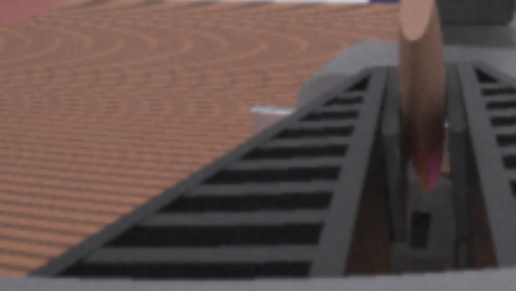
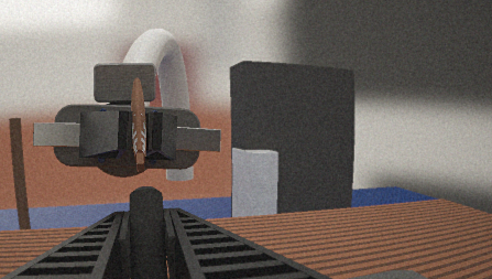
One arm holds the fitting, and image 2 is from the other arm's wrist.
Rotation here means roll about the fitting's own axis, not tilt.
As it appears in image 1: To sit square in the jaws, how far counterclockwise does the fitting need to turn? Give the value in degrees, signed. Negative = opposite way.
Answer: 7
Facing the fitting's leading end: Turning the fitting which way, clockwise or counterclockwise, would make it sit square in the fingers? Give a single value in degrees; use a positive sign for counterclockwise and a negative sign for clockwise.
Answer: -7
